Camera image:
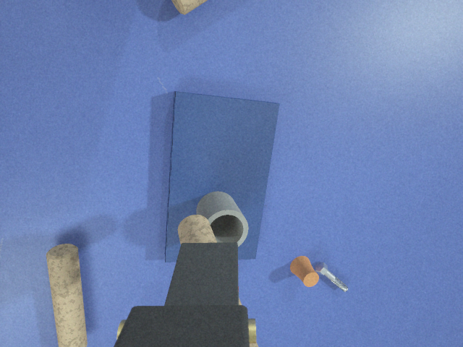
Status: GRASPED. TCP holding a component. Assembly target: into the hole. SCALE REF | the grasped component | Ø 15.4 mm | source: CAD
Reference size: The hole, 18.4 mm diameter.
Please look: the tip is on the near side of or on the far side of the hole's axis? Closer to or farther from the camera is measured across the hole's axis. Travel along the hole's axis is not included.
near side
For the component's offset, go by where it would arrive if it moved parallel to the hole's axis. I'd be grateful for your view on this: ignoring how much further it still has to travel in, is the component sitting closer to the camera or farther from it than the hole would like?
closer
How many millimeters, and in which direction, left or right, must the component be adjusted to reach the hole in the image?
14.2 mm, right
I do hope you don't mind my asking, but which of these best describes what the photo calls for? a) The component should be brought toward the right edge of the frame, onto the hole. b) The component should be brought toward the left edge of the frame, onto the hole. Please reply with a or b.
a
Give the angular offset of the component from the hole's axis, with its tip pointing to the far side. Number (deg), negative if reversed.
-9
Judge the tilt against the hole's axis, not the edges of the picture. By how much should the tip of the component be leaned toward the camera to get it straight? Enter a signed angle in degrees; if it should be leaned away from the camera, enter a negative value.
-9°
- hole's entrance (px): [225, 231]
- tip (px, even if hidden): [193, 226]
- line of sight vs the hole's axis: 31°
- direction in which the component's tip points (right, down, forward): [-0.29, -0.42, 0.86]
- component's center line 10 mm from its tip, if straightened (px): [196, 237]
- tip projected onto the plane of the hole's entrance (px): [192, 224]
